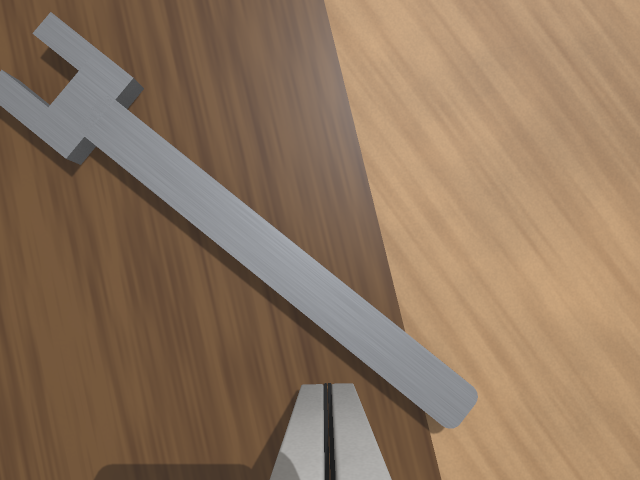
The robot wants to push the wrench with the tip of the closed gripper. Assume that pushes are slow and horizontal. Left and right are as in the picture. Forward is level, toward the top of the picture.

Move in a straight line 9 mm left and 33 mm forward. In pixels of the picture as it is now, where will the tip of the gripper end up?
(298, 280)

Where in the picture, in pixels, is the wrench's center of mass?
(218, 212)

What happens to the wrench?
It slides, and turns counterclockwise by about 10° (seen from above).

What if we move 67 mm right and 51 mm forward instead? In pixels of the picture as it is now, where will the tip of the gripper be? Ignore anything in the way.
(550, 219)
